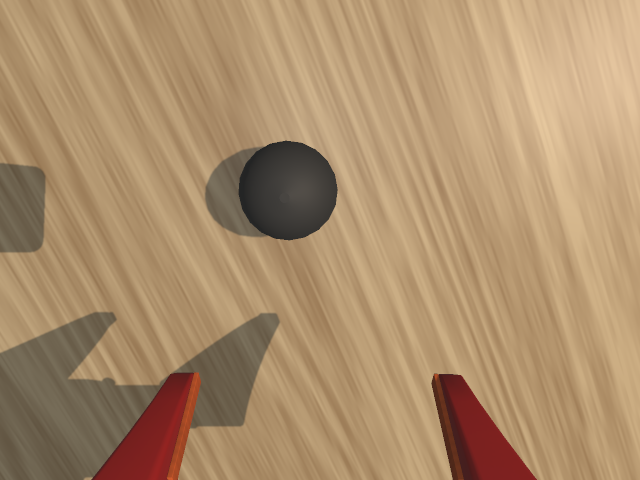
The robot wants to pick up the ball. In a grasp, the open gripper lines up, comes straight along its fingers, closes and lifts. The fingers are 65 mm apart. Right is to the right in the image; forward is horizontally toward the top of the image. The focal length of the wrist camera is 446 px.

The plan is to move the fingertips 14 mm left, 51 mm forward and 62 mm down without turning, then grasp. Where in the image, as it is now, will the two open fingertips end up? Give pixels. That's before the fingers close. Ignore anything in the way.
[198, 173] and [365, 175]

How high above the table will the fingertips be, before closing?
20 mm

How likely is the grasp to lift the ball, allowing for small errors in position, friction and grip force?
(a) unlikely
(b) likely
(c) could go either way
b
